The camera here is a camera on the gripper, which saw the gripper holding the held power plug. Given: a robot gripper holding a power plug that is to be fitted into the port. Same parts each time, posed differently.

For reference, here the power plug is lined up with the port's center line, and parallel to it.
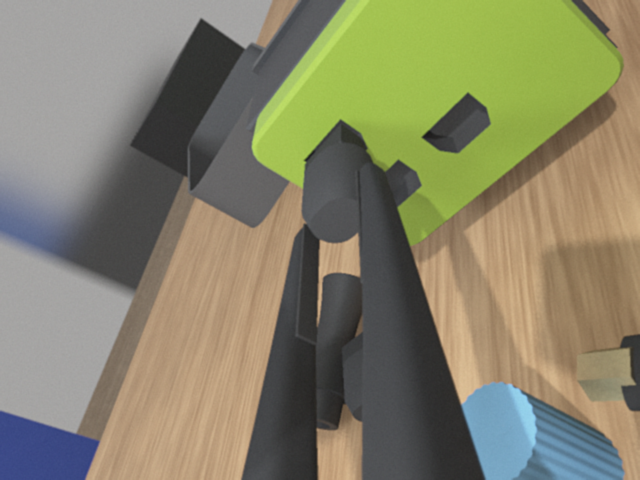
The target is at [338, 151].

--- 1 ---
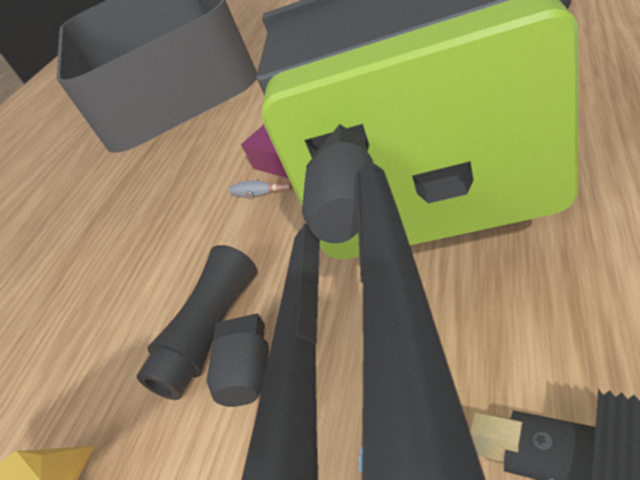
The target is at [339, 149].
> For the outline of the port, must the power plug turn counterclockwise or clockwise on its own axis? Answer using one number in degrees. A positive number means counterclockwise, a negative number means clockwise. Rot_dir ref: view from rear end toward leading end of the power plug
-38
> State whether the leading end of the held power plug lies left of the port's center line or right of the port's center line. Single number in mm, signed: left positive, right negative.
0
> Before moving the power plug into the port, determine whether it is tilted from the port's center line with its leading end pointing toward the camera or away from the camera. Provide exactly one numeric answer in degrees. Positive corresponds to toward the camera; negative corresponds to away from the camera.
0
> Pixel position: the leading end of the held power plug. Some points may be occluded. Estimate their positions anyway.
[339, 154]
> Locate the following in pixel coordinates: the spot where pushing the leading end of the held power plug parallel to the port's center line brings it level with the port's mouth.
[339, 149]
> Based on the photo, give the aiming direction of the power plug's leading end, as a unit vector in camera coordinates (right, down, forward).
[0.03, -0.68, 0.73]

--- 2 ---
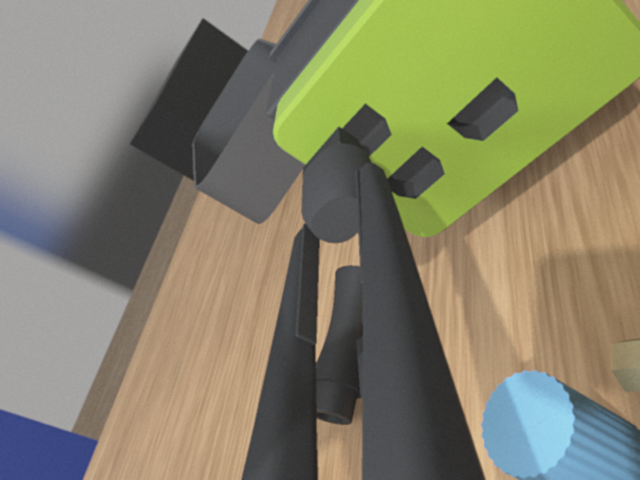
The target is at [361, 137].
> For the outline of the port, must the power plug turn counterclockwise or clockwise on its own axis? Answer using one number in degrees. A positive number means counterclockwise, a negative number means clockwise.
-1
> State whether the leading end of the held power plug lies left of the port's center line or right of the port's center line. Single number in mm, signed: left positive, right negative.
7
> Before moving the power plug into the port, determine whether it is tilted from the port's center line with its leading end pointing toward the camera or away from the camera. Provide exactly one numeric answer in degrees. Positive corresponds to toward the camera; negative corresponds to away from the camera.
-2
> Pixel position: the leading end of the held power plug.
[336, 157]
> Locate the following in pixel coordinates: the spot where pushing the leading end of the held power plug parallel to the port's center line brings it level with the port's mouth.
[336, 153]
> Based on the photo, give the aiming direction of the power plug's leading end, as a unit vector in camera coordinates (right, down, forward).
[0.00, -0.65, 0.76]

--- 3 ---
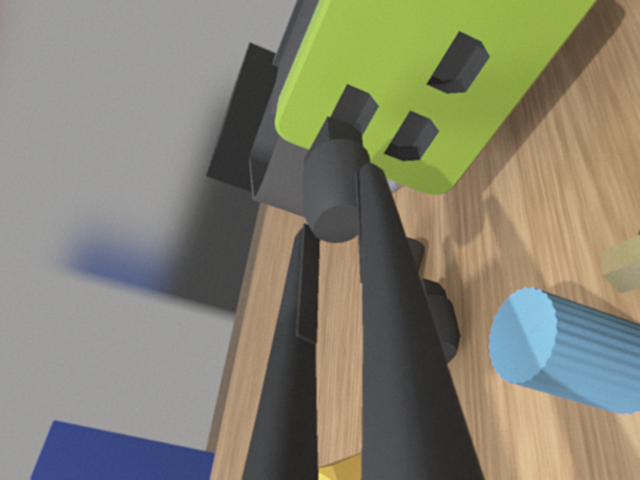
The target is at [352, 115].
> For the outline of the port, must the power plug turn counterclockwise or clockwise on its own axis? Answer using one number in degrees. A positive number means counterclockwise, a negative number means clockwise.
-1
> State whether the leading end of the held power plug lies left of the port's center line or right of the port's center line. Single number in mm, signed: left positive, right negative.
6
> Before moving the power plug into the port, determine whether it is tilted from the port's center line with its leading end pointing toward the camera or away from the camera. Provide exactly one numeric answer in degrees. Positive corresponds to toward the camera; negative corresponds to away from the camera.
10
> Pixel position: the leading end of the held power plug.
[334, 143]
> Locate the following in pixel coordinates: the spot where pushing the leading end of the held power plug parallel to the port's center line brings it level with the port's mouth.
[334, 108]
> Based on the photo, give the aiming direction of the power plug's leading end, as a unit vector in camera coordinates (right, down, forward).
[-0.03, -0.80, 0.60]
